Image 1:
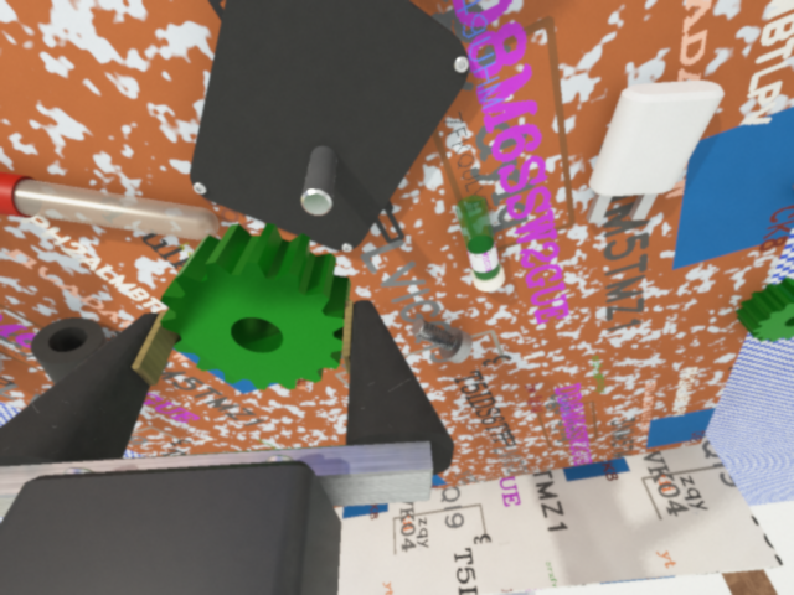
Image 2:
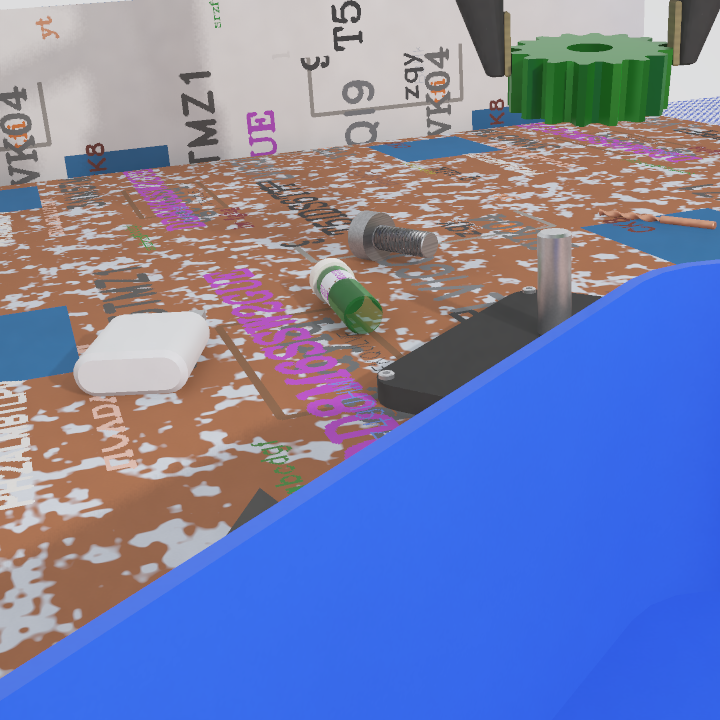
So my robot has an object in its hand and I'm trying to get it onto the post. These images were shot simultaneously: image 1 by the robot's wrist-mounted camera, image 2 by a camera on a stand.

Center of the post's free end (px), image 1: [316, 204]
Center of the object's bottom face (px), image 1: [272, 293]
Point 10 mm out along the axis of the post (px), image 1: [313, 220]
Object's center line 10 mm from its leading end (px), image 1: [264, 315]
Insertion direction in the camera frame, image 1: [-0.04, -0.73, 0.68]
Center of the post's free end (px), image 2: [554, 231]
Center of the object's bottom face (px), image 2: [586, 106]
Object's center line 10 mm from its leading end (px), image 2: [588, 74]
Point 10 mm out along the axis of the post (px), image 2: [554, 201]
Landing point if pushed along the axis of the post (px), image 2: [584, 225]
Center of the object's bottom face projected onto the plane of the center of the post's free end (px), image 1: [290, 219]
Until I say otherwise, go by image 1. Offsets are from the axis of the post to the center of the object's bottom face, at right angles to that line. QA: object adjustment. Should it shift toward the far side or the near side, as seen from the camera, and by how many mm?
Near side, 9.6 mm
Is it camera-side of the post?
No.
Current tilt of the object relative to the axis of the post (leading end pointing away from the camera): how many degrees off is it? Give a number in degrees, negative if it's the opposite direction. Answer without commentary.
6
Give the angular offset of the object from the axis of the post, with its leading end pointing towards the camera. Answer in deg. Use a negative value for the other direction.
-6
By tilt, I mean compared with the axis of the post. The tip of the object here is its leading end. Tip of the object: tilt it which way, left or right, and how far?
4° to the left
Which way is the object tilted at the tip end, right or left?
Right
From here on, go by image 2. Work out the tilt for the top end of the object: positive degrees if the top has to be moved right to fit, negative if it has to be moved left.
-3°
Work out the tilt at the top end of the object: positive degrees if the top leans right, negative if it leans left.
+3°
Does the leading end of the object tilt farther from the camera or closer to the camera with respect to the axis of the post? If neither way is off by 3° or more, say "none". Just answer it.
Farther
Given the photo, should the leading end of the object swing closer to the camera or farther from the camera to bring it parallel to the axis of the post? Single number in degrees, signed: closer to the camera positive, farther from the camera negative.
7
